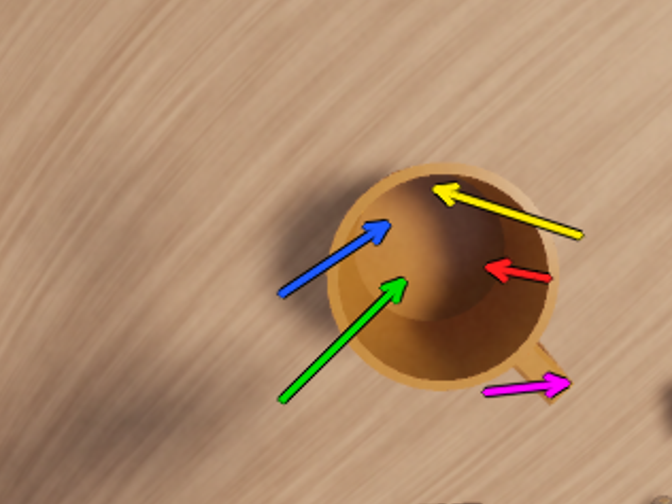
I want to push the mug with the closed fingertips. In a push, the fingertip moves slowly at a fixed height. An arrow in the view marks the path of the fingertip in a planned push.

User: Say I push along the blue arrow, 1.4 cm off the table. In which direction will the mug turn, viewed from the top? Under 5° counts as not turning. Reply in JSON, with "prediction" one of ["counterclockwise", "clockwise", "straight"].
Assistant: {"prediction": "clockwise"}
